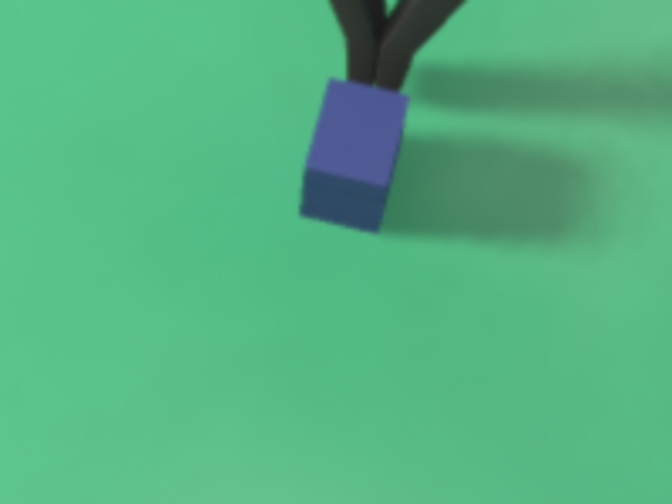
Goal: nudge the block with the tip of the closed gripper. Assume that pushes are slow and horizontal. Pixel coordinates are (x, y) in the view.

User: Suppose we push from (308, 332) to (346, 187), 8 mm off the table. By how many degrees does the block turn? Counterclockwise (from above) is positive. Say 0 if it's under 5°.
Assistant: 0

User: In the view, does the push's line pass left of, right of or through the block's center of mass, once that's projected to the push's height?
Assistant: Through it

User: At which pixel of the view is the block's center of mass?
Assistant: (353, 156)

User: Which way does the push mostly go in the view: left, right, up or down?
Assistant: up
